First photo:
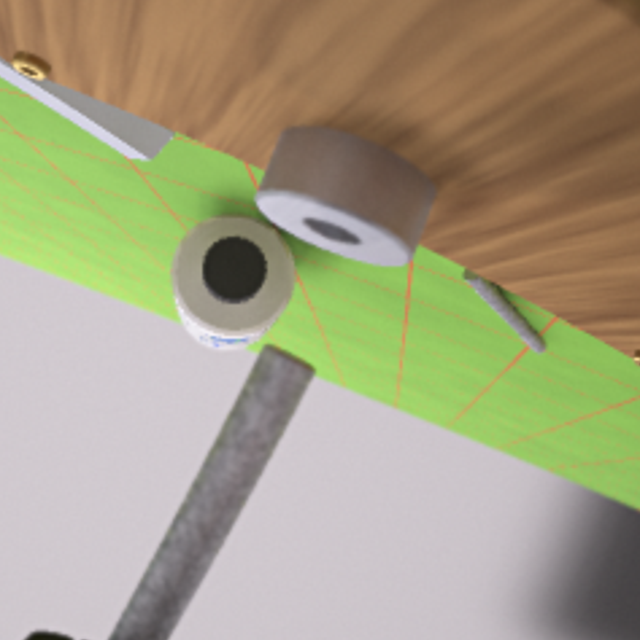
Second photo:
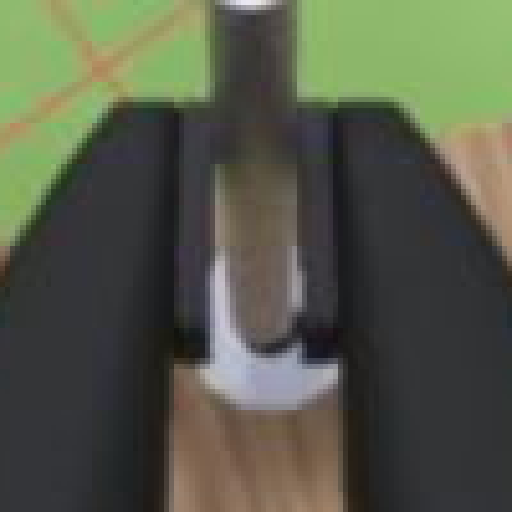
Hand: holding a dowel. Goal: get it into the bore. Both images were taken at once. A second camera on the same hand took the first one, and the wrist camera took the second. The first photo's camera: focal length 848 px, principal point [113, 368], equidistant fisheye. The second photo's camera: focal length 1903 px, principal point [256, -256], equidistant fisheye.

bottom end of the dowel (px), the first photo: [291, 355]
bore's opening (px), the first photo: [332, 232]
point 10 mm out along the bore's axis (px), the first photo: [295, 324]
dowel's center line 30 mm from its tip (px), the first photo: [157, 605]
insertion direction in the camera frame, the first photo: [0.39, -0.92, 0.00]
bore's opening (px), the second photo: [269, 326]
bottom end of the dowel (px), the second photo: [261, 315]
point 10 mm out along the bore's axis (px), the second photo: [270, 316]
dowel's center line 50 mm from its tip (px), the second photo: [254, 98]
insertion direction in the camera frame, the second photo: [0.00, 0.38, 0.92]
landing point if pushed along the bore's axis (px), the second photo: [261, 327]
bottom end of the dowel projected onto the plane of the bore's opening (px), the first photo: [338, 235]

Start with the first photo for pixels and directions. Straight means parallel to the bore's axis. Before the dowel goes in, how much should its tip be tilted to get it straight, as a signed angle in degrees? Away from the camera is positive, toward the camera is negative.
+10°

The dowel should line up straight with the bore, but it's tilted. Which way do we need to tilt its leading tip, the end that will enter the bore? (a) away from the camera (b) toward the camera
a
